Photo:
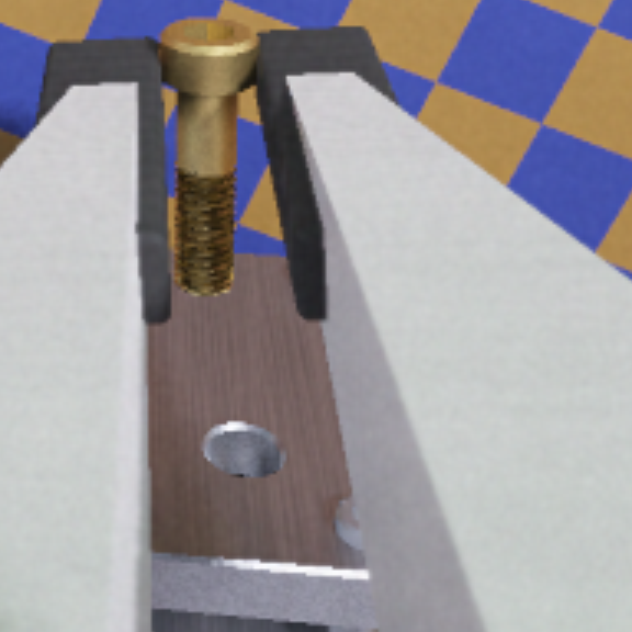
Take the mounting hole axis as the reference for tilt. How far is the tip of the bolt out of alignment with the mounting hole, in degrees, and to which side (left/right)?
2 degrees, right
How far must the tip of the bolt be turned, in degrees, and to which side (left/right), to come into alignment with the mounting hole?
2 degrees, left
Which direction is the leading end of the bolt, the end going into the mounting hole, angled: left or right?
right
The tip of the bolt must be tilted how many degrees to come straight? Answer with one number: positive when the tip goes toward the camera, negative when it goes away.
-2°
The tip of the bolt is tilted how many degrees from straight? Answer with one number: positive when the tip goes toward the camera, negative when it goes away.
+2°
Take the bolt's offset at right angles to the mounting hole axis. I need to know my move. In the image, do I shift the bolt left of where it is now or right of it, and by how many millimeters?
Right of it, 5 mm
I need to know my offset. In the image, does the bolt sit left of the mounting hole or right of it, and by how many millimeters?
Left of it, 5 mm
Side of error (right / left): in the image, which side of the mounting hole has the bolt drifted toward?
Left
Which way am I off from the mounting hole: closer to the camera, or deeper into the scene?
Deeper into the scene.
